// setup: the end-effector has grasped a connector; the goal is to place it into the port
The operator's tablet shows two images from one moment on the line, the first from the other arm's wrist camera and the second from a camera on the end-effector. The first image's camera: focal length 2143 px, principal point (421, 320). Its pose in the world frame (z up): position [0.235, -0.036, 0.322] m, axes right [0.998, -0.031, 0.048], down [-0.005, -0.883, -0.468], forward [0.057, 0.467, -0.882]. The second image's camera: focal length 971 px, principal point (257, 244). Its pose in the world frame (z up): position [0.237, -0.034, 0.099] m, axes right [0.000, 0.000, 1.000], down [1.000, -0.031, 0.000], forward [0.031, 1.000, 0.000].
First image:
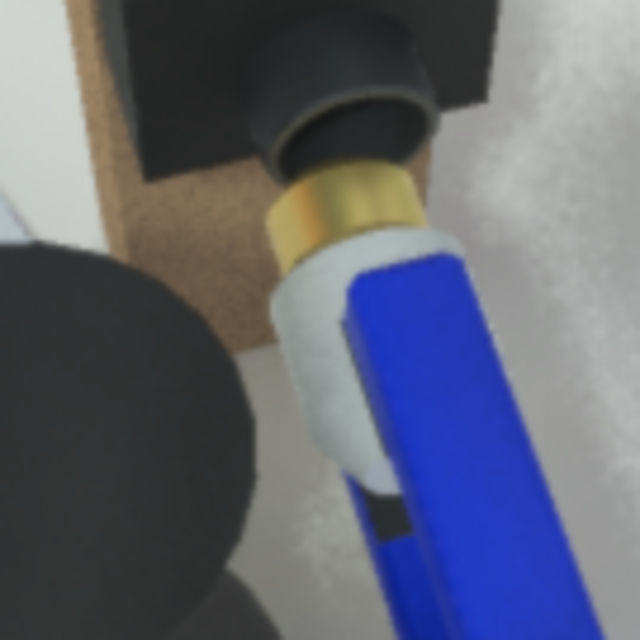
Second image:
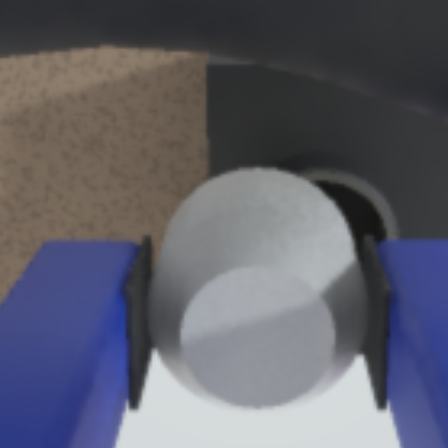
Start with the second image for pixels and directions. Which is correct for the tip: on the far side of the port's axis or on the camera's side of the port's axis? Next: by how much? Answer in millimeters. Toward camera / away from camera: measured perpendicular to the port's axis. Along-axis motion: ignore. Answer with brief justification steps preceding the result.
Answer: The second image: tip at (257, 229), port at (320, 246)
The first image: tip at (333, 187), port at (353, 143)
Let g be the gap along the axis, d the offset away from the second image's camera, and s the offset to the right in the second image
s ≈ -8.4 mm
In the second image it looks -3.9 mm out along the axis: 0.31 g + 0.95 d + 0.1 s = -3.9
In the first image it looks 4.3 mm out along the axis: 0.86 g + 0.05 d - 0.51 s = 4.3
Solving: g = 0.2 mm, d = -3.3 mm
Answer: 3.3 mm to the camera's side

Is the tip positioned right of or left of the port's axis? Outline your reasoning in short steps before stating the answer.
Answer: Tip at (257, 229), port at (320, 246)
Gap along the axis ≈ 0.2 mm
Pushed straight in, it lands at (257, 229)
Its miss has a component of 60.7 px left
Scale that way ≈ 7.19 px/mm
Offset = 60.7 / 7.19 = 8.4 mm
Answer: left
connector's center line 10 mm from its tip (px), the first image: (357, 255)
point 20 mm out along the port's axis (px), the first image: (404, 284)
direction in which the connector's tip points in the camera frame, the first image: [-0.30, -0.85, 0.43]
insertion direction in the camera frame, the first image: [-0.30, -0.85, 0.43]
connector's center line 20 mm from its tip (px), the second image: (257, 278)
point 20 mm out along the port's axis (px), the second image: (330, 296)
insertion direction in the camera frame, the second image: [0.00, -0.30, 0.95]
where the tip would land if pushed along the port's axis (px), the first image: (333, 186)

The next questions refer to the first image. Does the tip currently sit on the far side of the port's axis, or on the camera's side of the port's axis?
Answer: far side
